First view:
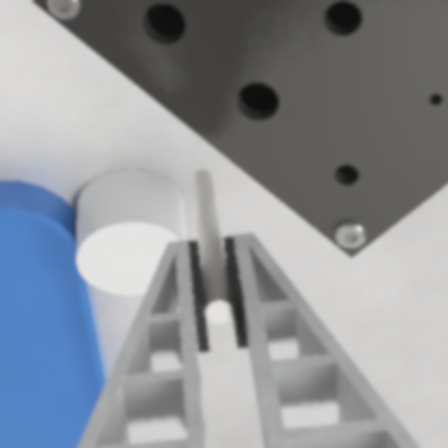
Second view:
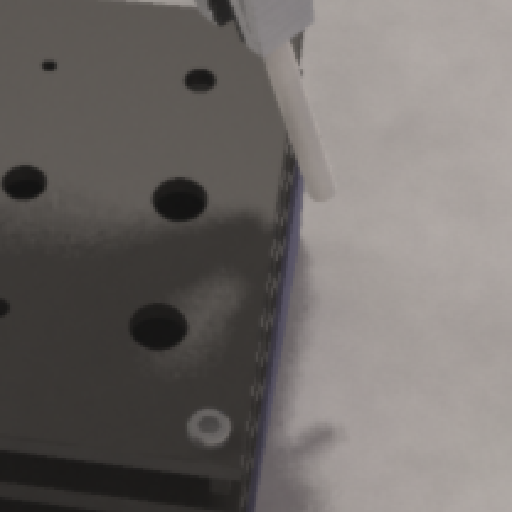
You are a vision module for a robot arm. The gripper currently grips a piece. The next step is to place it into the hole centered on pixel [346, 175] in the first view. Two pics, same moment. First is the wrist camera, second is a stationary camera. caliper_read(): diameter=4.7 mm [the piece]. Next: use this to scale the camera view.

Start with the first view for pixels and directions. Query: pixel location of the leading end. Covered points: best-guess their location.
(202, 179)
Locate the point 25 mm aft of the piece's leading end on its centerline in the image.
(209, 231)
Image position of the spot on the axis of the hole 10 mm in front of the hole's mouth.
(342, 200)
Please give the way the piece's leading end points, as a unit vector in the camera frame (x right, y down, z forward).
[0.00, -0.50, 0.86]
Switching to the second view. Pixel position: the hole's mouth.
(199, 80)
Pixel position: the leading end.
(323, 191)
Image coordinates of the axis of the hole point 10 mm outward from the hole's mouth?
(199, 41)
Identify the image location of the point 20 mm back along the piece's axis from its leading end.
(294, 103)
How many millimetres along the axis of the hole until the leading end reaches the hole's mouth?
1.7 mm
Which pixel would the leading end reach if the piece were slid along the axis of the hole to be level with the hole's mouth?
(322, 197)
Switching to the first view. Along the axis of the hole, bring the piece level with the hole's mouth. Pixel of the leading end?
(203, 175)
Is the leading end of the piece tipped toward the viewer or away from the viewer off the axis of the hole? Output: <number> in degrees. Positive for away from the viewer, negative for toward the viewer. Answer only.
11
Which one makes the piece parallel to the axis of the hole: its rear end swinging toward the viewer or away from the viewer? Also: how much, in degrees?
away, 11°
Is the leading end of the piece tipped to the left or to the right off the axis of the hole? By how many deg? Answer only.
left, 12°
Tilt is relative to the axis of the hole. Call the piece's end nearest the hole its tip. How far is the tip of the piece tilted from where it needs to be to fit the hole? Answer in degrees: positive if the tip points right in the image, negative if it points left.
-12°
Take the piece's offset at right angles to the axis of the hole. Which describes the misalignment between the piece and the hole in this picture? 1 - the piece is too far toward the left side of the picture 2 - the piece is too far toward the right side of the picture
1
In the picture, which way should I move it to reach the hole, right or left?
right
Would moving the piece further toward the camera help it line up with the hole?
Yes
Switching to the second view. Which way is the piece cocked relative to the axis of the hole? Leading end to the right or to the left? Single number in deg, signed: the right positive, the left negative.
15
